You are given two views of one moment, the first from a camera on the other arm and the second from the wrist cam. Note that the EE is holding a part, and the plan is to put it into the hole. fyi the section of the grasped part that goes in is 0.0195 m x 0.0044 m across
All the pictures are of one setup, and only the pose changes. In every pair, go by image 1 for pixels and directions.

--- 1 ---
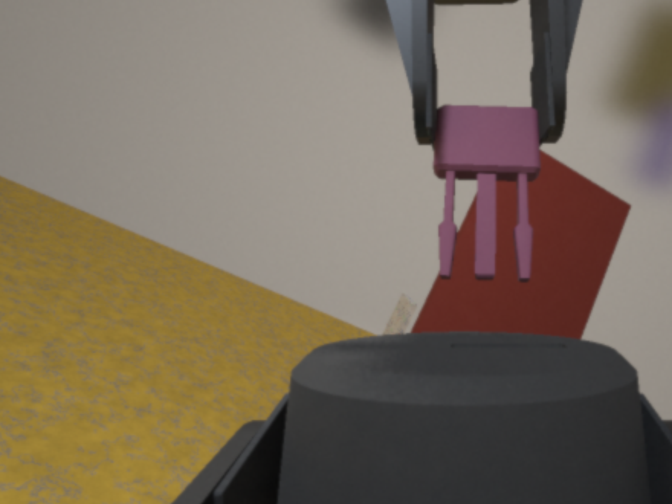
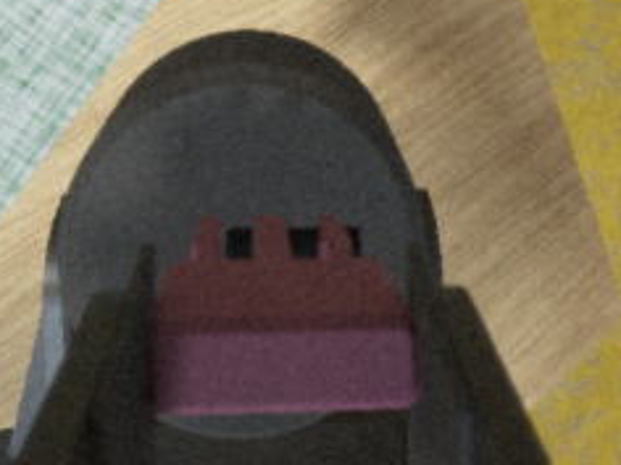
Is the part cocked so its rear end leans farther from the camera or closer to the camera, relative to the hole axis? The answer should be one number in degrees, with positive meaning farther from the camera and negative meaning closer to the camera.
10
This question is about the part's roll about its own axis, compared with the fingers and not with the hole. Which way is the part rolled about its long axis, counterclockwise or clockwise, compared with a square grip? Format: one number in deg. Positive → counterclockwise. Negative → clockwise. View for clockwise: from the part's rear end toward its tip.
0
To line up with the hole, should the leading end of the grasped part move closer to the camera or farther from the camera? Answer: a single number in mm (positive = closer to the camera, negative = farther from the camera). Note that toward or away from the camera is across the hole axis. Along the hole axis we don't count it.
7
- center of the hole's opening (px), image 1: (508, 345)

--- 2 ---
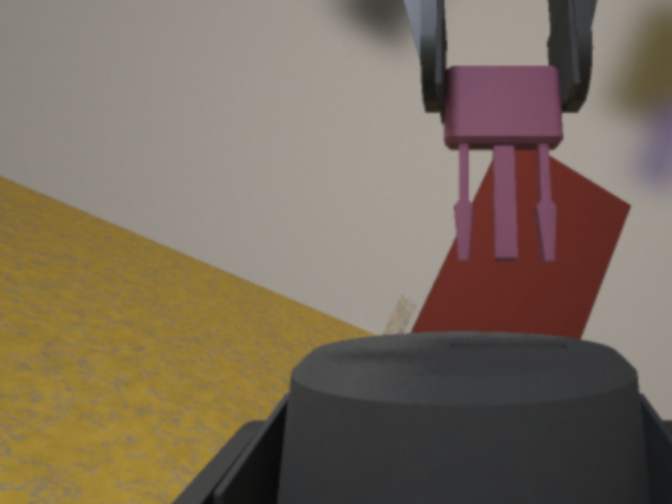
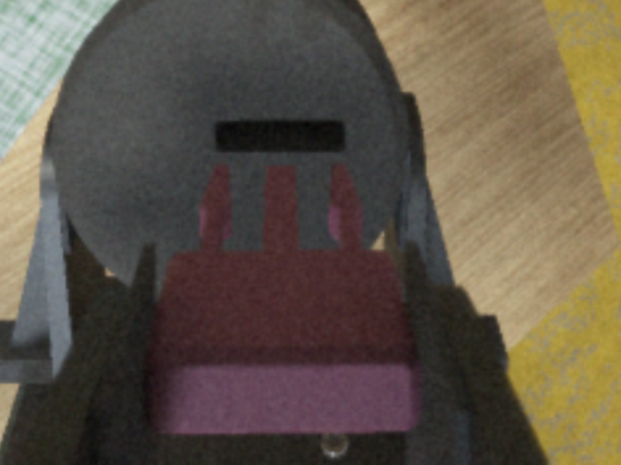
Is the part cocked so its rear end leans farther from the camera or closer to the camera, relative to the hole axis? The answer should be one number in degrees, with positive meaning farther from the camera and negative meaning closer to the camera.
0
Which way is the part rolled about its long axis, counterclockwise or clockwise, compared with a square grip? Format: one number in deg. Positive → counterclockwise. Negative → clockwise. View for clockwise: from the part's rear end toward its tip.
0
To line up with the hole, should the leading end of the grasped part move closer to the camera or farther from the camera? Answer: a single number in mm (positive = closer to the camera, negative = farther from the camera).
0
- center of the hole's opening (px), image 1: (508, 345)

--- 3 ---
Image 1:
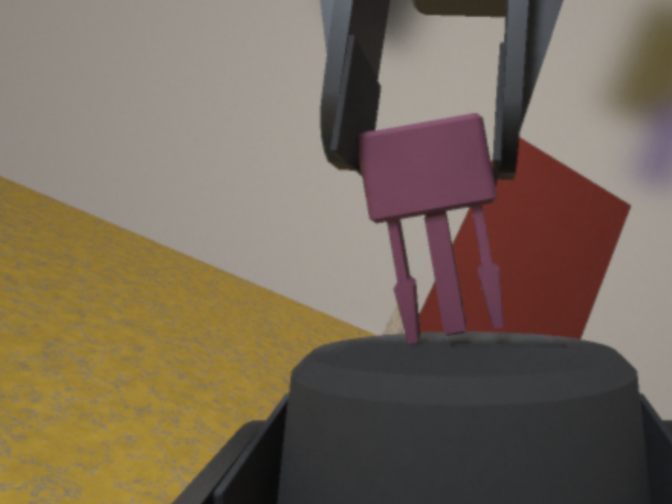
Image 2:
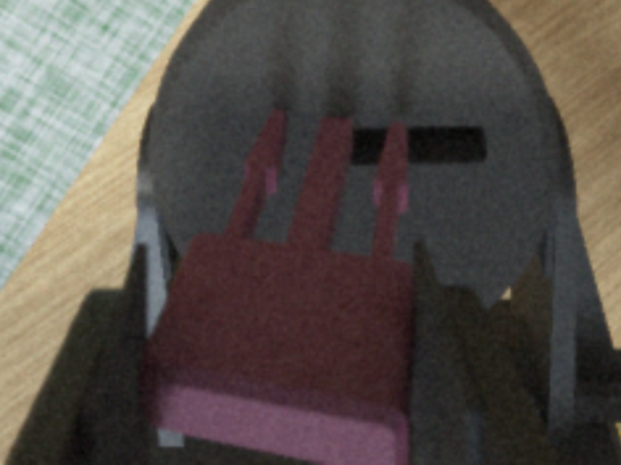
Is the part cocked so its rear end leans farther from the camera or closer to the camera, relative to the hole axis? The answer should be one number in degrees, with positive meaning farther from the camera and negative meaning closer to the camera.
-16
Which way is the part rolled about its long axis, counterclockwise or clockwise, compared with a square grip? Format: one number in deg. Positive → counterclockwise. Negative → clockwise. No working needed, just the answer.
2
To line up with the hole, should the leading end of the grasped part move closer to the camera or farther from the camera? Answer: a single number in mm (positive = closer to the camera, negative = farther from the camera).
3
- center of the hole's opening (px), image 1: (508, 345)

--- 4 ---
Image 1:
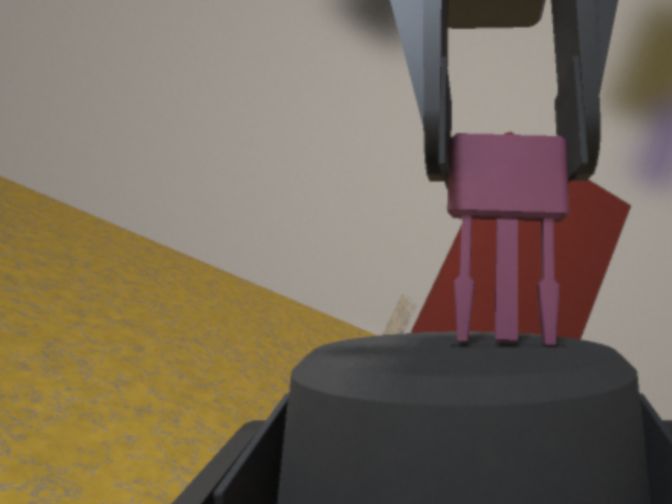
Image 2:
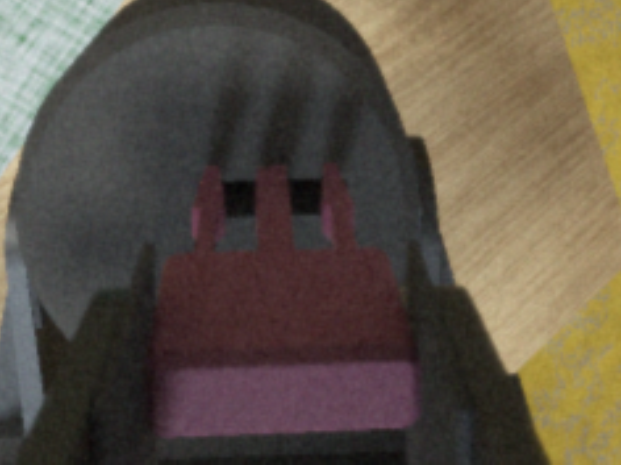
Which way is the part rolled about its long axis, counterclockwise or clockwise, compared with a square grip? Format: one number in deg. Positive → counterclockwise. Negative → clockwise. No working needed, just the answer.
0
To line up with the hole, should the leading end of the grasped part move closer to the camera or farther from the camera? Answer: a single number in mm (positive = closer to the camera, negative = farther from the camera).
3
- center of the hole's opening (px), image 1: (508, 345)
